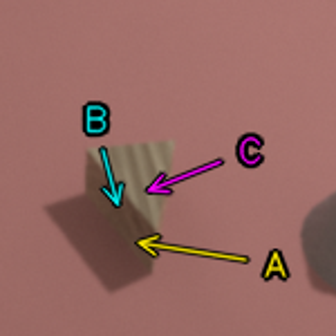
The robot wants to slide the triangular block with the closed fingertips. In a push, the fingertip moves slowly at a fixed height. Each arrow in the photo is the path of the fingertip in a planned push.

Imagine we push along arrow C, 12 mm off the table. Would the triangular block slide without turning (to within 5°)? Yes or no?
No
